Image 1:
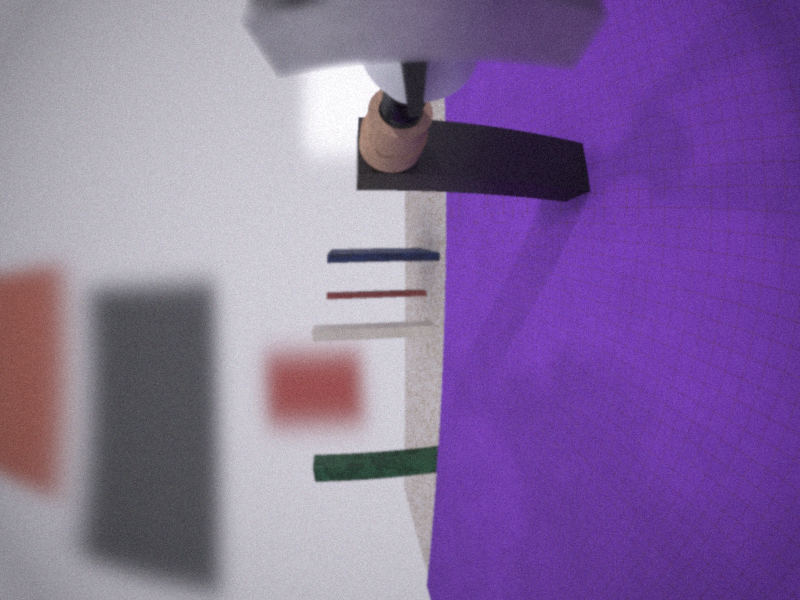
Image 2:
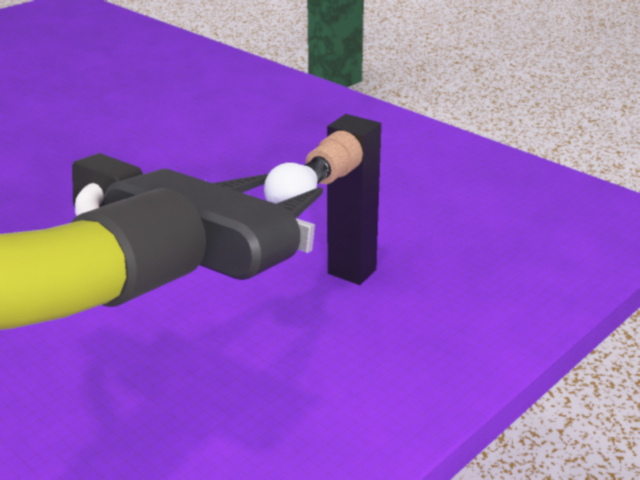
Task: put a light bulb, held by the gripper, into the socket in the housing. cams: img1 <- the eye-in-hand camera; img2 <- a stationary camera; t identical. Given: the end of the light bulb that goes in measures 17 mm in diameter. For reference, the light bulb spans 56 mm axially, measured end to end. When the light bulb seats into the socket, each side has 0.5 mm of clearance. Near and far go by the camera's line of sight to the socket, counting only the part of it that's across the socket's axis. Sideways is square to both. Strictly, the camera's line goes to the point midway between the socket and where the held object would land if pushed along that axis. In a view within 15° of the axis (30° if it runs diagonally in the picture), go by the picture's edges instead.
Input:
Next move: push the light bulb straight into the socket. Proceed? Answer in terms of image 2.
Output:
Yes. It's lined up and straight, so guide it straight in.
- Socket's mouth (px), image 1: (400, 110)
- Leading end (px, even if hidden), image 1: (401, 108)
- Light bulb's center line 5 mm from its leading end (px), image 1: (403, 102)
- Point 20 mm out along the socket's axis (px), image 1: (409, 82)
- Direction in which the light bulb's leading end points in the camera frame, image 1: [-0.14, -0.01, 0.99]
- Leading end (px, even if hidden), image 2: (320, 168)
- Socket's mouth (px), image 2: (320, 167)
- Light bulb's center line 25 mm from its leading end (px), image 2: (300, 181)
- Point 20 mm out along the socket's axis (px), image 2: (305, 178)
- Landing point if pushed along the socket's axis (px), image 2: (321, 167)
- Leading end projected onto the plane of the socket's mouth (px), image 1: (401, 109)

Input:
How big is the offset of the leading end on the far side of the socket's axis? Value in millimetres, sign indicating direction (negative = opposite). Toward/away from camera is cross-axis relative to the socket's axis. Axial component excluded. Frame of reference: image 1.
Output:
0.3
